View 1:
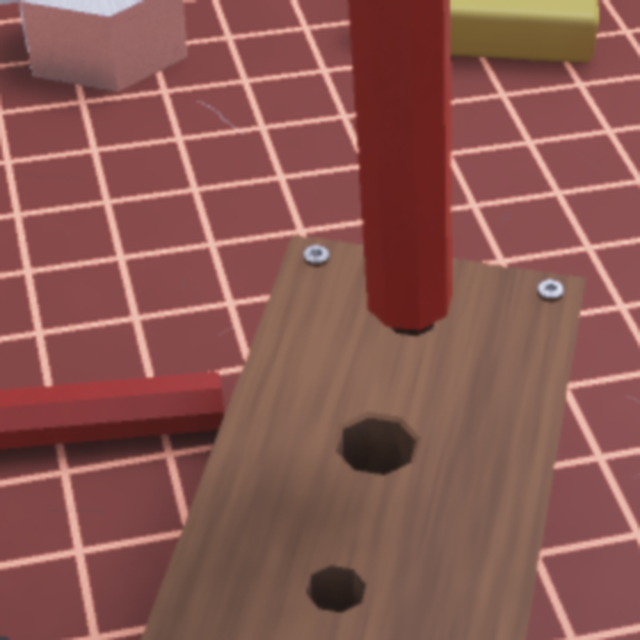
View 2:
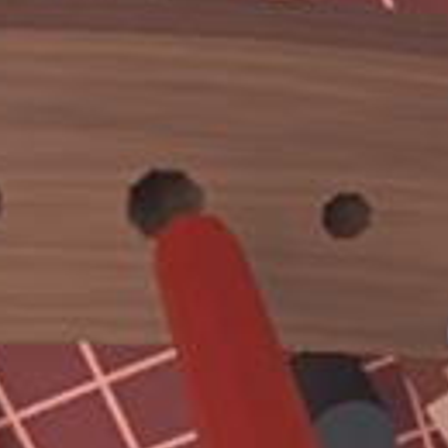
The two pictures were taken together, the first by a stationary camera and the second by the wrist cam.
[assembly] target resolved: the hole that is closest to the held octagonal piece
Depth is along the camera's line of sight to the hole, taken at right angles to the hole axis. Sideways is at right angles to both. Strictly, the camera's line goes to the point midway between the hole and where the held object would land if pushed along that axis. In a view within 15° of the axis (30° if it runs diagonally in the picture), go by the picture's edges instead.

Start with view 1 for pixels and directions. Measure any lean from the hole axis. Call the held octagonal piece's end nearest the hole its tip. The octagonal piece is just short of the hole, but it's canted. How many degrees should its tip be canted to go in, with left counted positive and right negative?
+4°

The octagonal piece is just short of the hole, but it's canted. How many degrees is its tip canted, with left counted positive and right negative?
-4°

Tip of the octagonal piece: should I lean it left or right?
Left.

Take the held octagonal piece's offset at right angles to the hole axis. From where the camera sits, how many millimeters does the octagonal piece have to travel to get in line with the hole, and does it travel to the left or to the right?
3.7 mm, to the left
